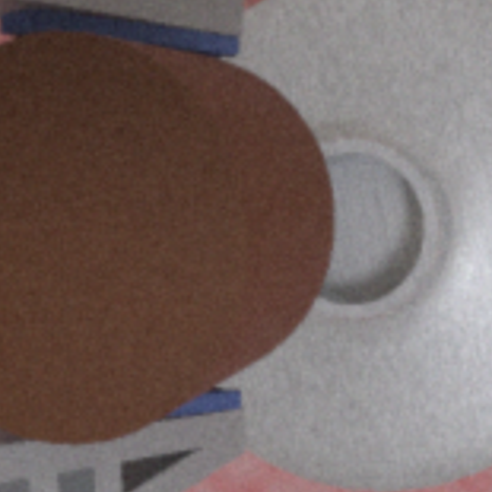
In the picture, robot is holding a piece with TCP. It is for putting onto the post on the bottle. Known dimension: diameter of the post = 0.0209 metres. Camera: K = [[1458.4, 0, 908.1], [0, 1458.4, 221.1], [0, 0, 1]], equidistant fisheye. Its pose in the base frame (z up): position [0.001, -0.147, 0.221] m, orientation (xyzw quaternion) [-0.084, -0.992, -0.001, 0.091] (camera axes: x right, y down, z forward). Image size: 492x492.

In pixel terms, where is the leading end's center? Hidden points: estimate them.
(183, 217)
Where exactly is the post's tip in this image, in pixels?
(350, 228)
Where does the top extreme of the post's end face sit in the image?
(351, 139)
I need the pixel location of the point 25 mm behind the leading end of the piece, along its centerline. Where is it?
(71, 237)
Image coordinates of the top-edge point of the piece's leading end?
(183, 54)
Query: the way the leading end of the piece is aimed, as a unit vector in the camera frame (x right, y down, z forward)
[-0.18, -0.05, 0.98]
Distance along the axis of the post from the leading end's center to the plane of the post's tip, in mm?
Unclear when looking along the axis: about 39 to 57 mm. A side view would help.
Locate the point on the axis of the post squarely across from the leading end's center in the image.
(242, 224)
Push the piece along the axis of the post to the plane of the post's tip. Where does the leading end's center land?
(305, 224)
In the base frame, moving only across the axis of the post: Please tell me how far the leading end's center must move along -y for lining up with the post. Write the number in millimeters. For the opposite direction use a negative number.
-1.4
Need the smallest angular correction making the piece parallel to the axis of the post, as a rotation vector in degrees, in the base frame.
[4, -1, 0]
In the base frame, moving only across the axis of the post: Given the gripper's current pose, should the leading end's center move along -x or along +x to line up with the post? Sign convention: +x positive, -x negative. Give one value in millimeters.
-5.1
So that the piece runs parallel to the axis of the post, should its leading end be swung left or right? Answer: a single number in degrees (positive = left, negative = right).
0
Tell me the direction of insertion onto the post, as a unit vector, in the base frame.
[0.00, 0.00, -1.00]
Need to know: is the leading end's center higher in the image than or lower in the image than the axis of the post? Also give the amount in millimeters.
higher, 0.5 mm
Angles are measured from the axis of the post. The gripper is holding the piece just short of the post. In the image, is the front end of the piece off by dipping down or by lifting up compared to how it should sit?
up
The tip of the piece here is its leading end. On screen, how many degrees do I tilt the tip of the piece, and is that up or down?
4°, down
